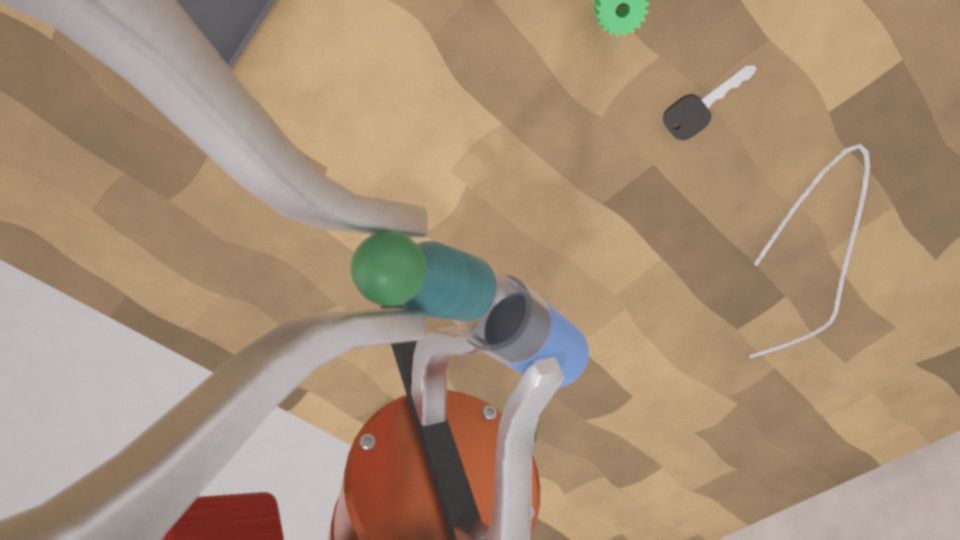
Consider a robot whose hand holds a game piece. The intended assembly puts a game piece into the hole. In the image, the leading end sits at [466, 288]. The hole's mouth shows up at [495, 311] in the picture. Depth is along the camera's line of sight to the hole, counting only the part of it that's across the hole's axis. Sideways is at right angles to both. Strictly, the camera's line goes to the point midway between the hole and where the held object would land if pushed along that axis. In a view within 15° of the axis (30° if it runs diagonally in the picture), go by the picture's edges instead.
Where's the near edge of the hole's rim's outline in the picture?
[519, 328]
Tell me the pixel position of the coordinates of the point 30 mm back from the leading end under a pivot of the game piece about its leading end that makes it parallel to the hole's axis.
[365, 216]
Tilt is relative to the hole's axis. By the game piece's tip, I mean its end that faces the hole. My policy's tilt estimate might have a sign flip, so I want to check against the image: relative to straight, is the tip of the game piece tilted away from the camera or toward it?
The tip is tilted away from the camera.
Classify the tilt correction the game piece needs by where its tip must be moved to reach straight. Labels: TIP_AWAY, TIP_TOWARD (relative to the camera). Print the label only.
TIP_TOWARD
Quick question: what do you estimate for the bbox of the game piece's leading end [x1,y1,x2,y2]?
[440, 258, 495, 318]
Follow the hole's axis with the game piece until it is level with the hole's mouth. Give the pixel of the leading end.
[492, 305]
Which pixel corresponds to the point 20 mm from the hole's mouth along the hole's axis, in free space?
[440, 274]
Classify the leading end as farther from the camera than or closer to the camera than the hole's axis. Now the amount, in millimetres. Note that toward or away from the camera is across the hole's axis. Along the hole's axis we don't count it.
farther, 1 mm
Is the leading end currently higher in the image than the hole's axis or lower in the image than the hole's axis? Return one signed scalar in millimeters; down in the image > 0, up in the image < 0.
-1
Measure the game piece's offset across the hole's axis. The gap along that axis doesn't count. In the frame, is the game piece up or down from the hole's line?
It's up from the line in the frame.
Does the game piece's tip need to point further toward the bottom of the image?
Yes
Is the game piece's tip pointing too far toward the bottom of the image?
No
